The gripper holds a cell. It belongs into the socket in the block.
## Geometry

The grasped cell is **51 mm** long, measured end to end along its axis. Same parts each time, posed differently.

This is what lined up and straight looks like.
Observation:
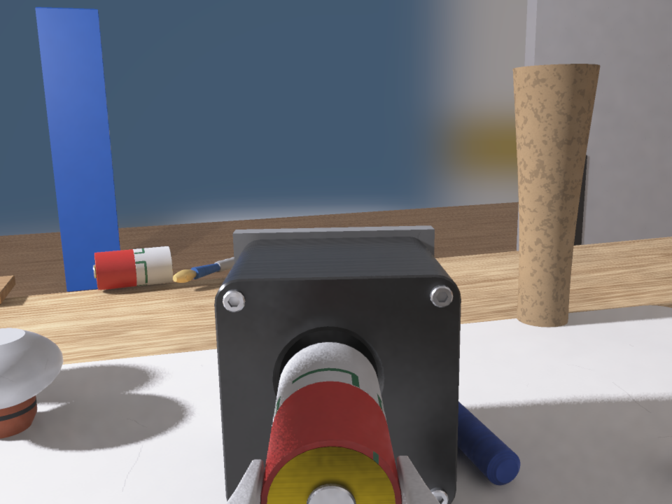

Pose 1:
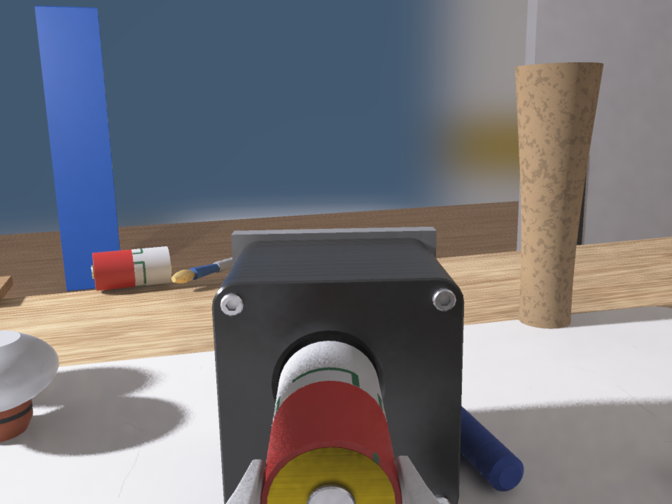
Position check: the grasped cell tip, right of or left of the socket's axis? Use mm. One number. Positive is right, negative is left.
0
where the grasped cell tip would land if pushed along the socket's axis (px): (328, 383)

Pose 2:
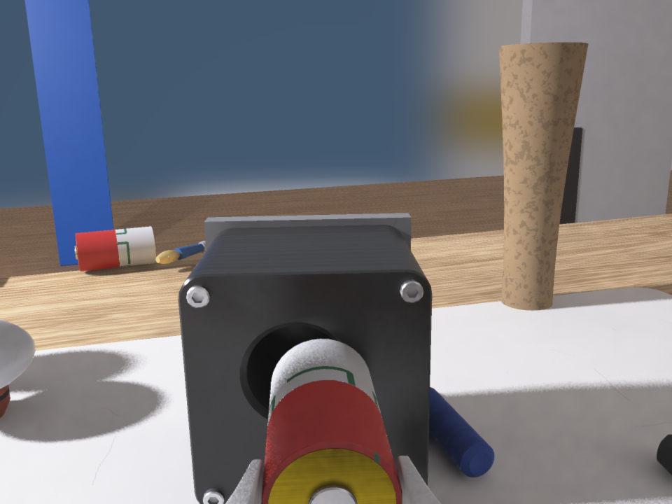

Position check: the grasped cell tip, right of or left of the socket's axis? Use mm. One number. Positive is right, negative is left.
6
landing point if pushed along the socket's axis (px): (321, 379)

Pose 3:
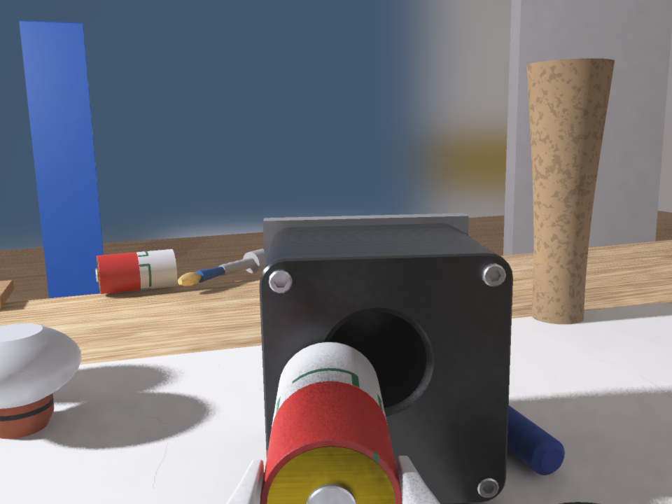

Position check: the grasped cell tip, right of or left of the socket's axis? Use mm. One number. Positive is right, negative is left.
-13
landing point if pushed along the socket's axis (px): (328, 388)

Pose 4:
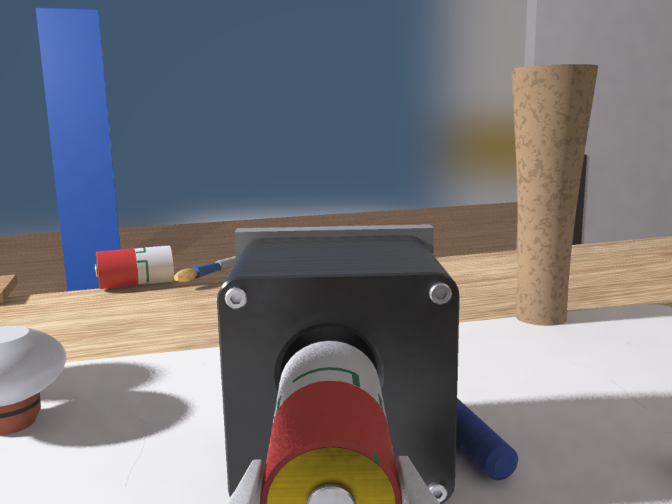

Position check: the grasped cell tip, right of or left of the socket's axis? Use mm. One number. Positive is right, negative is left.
0
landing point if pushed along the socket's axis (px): (329, 374)

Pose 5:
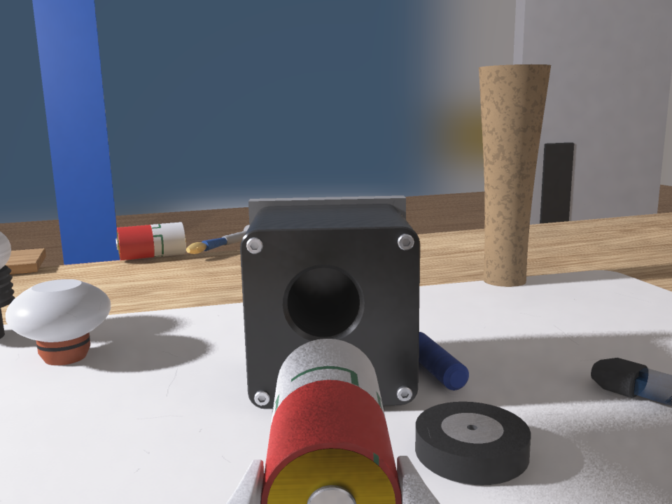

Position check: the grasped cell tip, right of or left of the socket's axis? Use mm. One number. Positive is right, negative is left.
0
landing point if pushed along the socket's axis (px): (324, 303)

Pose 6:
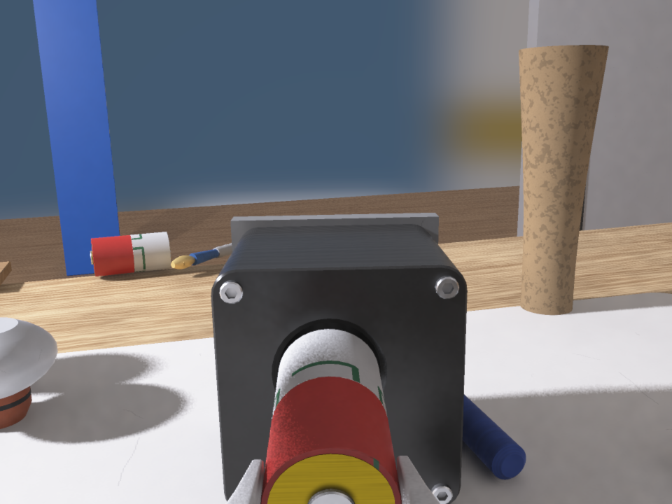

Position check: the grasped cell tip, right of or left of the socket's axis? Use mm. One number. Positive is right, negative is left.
0
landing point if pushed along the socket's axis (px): (328, 372)

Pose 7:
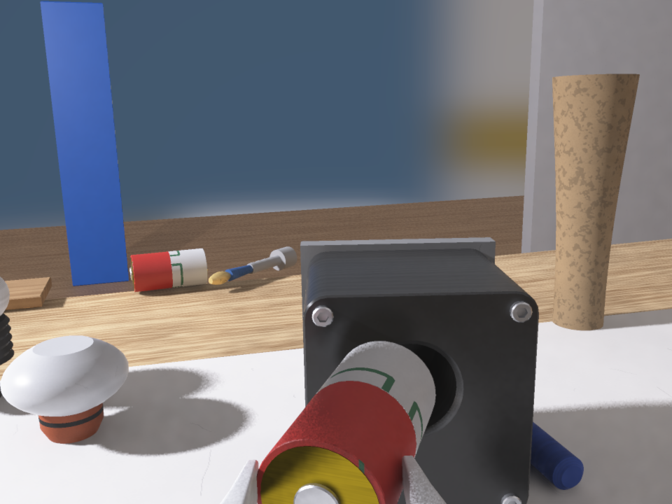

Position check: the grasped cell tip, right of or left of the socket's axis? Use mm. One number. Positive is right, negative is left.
-6
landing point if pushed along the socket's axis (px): (380, 366)
